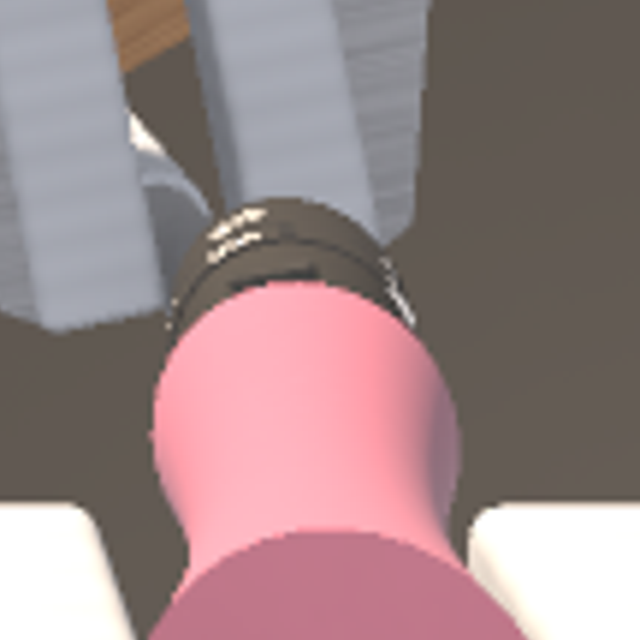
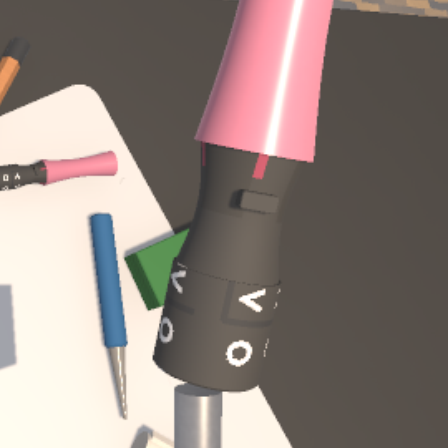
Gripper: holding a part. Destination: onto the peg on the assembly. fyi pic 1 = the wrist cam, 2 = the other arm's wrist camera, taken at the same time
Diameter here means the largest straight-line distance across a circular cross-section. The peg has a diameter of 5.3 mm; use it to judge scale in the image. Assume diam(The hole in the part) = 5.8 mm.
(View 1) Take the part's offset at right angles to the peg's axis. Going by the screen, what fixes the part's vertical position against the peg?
Bring it lower
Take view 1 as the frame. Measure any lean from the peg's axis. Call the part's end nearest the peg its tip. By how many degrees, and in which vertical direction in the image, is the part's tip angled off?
3° down
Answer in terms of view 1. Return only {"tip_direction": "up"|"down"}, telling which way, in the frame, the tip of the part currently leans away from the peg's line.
{"tip_direction": "down"}
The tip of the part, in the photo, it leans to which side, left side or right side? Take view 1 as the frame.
right
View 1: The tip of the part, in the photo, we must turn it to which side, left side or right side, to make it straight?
left
